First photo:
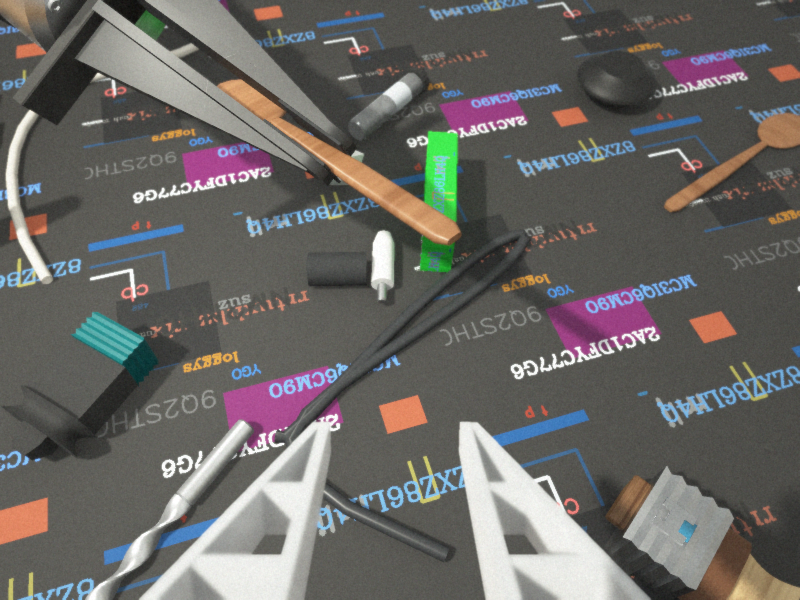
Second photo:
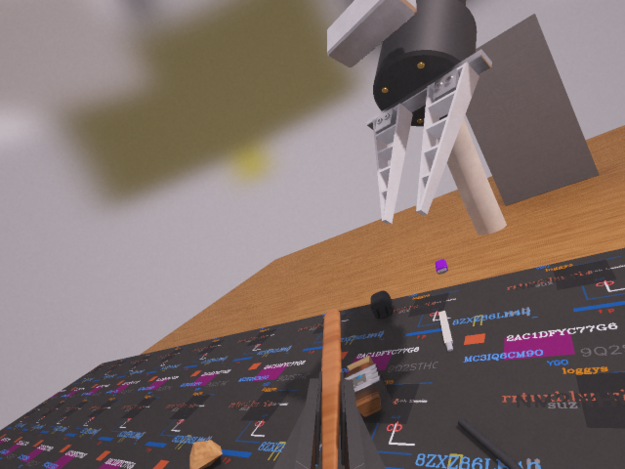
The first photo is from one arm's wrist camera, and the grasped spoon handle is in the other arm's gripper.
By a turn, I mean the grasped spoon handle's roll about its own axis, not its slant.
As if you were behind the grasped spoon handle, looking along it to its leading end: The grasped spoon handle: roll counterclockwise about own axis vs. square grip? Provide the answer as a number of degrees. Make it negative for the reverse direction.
27.8
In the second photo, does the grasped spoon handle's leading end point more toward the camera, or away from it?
away
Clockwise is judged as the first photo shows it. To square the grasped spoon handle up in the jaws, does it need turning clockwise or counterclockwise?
counterclockwise
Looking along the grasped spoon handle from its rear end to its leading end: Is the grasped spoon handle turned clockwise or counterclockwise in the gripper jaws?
counterclockwise
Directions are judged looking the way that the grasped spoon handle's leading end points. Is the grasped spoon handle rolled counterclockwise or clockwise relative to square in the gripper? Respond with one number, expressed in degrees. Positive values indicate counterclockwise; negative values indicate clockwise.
27.8
